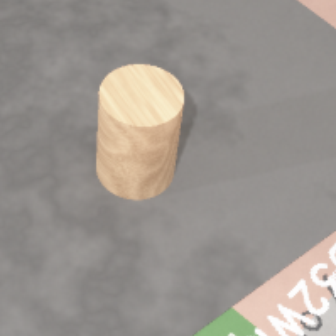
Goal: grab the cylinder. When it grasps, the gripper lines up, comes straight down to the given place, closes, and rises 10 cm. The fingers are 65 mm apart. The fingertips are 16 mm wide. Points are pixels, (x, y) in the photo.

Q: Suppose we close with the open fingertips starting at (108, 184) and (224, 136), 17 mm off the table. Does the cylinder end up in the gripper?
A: Yes
